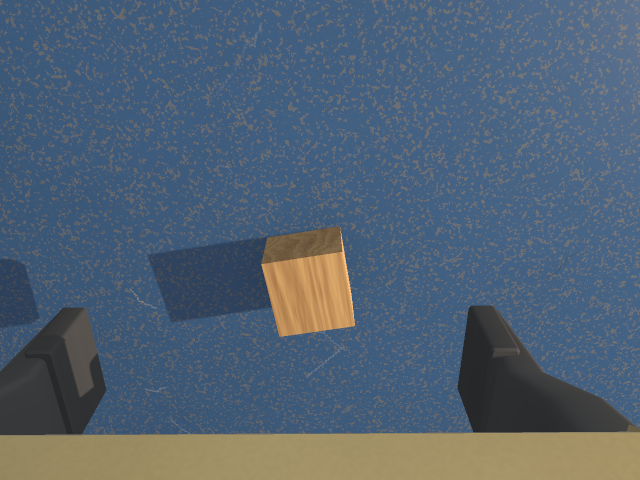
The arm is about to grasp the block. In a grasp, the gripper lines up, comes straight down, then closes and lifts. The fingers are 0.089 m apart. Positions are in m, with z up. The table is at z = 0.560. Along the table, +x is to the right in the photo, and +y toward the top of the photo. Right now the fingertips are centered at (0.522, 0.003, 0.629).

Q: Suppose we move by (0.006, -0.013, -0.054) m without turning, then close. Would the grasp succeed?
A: Yes.

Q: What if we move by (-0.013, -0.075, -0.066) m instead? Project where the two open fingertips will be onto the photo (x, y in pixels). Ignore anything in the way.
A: (163, 397) and (371, 396)

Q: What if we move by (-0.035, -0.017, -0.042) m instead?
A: (52, 314) and (318, 313)

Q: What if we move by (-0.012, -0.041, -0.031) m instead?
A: (123, 392) and (388, 390)

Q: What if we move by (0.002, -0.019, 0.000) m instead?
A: (120, 409) and (462, 407)

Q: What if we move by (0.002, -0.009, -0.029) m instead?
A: (149, 316) and (440, 314)

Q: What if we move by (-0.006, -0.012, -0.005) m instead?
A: (91, 376) and (429, 375)

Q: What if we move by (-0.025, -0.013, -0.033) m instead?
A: (66, 318) and (349, 316)
